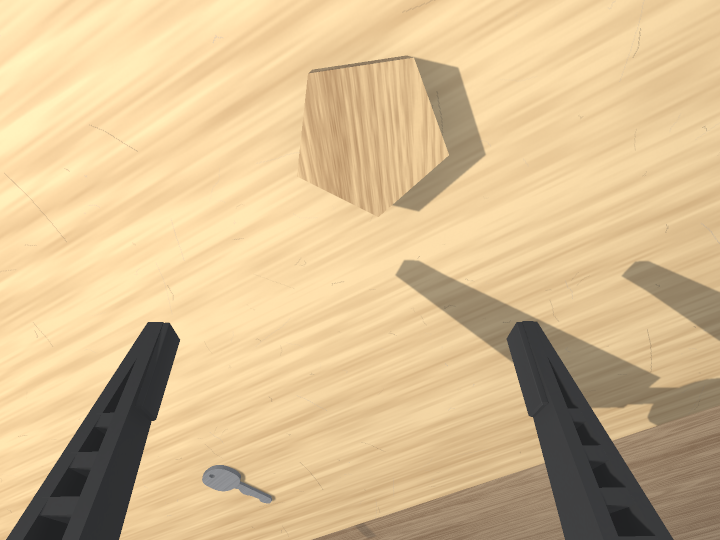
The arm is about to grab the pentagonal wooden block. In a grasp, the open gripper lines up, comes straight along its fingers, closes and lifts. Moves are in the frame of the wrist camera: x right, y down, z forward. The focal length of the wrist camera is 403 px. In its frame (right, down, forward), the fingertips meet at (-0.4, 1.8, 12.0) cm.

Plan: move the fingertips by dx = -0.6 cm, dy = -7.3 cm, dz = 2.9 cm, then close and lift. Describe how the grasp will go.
It's held firmly, and lifts cleanly.

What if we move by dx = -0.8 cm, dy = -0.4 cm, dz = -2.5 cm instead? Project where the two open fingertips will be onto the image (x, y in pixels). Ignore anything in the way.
(94, 328) and (518, 327)

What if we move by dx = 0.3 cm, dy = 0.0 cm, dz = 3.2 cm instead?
(222, 317) and (486, 317)
